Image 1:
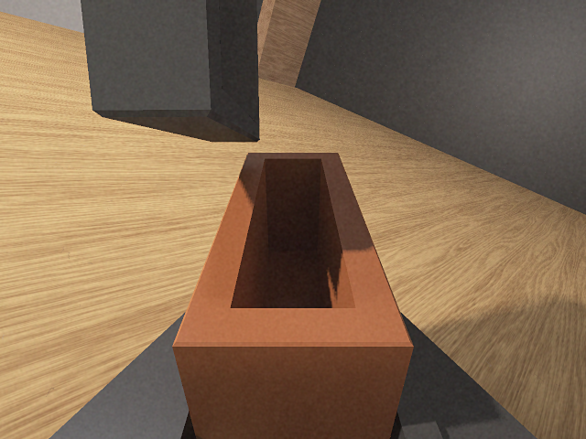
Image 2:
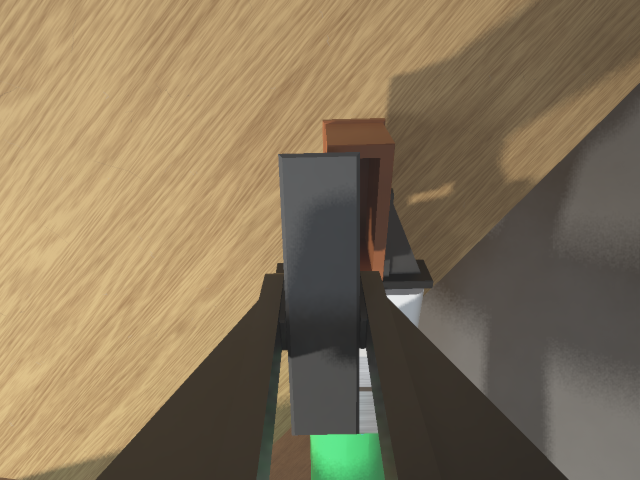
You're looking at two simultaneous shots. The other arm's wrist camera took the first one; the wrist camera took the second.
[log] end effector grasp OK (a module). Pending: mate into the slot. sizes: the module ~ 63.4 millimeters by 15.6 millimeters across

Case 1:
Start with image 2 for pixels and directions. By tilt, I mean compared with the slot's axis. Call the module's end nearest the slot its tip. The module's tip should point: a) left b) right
b
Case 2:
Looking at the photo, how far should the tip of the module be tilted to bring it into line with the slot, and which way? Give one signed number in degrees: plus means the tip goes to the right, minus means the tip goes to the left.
2°
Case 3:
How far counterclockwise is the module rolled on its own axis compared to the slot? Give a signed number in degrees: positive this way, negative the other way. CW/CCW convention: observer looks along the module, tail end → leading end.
0
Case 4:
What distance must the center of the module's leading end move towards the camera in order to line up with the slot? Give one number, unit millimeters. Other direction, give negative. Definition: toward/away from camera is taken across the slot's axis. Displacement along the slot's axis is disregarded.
-8.9
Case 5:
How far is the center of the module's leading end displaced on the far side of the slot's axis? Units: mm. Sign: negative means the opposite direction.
-8.9
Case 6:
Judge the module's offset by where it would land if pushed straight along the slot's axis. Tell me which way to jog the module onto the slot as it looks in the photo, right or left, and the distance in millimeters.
Right, 17.7 millimeters
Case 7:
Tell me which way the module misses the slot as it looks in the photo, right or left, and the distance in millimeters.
Left, 17.7 millimeters
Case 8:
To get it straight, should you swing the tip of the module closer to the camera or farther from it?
closer
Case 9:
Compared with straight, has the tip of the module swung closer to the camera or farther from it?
farther
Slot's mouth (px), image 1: [292, 205]
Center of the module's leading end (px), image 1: [211, 134]
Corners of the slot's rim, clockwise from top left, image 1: [264, 158], [321, 158], [355, 308], [230, 308]
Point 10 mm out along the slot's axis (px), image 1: [292, 163]
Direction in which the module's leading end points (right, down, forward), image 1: [0.00, 0.98, 0.18]
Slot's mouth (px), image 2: [358, 221]
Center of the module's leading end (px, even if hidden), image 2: [321, 224]
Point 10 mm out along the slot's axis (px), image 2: [360, 231]
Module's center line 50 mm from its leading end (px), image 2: [322, 253]
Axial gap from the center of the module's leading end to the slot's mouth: 14.4 mm
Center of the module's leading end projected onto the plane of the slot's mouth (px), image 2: [321, 209]
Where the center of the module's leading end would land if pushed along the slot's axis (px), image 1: [218, 192]
